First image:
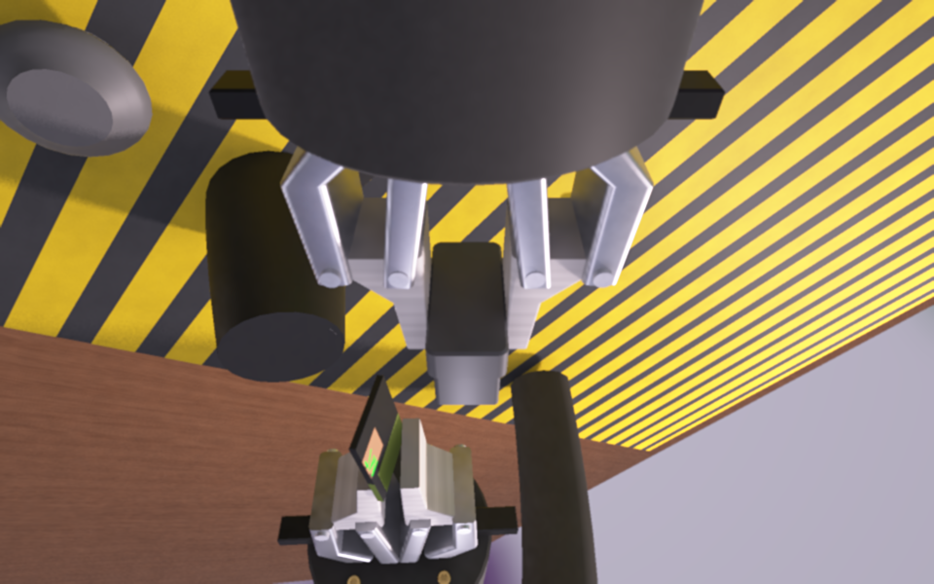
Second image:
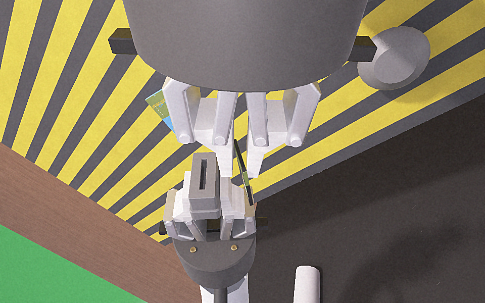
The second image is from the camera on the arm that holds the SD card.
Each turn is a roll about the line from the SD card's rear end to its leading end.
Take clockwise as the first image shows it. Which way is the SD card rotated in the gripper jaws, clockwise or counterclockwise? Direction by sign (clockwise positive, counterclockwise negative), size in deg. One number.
15

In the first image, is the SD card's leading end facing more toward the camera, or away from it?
Toward

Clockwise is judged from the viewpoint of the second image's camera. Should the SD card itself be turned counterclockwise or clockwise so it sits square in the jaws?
Clockwise

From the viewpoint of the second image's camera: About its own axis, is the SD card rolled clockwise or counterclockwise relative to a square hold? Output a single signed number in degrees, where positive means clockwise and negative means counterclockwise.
-15
